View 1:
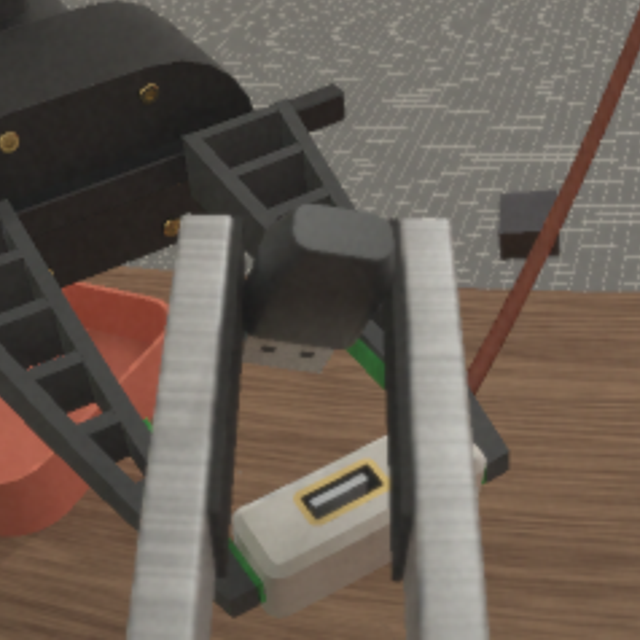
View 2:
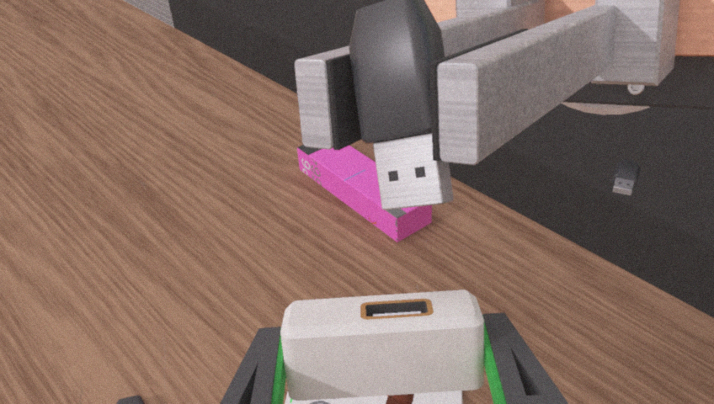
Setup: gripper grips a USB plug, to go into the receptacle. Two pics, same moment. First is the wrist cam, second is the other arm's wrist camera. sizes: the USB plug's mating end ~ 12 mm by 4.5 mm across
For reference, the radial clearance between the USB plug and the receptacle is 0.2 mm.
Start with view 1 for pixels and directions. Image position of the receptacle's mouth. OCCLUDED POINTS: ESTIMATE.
(342, 491)
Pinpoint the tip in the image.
(279, 353)
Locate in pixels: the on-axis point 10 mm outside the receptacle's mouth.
(344, 457)
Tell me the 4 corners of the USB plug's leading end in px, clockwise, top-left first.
(238, 333), (321, 345), (320, 374), (235, 362)
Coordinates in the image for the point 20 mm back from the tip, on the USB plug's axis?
(313, 289)
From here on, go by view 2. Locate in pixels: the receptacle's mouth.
(396, 308)
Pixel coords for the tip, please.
(417, 205)
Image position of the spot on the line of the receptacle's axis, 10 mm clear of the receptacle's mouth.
(393, 263)
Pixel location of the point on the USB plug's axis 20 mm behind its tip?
(401, 90)
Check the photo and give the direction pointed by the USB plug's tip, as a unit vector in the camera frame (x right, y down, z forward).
[0.14, 0.99, 0.03]
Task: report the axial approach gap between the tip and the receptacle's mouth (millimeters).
26.0
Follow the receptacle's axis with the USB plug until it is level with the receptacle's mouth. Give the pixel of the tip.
(423, 336)
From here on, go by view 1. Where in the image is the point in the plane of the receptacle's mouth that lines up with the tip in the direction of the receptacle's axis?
(281, 453)
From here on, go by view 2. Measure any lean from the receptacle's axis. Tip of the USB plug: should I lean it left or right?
Left.
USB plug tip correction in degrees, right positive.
-5
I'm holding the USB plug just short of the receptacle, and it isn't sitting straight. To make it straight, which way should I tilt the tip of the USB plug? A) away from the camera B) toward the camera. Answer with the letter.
A
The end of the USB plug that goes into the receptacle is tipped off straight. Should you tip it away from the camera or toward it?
away
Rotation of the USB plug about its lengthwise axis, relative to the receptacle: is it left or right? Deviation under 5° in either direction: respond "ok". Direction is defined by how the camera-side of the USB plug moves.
Left
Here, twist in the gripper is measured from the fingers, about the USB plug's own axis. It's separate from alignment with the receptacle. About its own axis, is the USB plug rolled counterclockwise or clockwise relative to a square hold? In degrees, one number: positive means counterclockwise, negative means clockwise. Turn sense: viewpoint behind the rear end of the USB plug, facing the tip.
-2
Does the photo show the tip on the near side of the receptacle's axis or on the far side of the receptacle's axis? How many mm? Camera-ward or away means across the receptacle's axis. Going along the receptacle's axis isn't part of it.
10.6 mm to the near side
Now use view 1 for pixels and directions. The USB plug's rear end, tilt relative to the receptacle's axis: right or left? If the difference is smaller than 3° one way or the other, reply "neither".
Right
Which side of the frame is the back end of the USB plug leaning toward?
Right
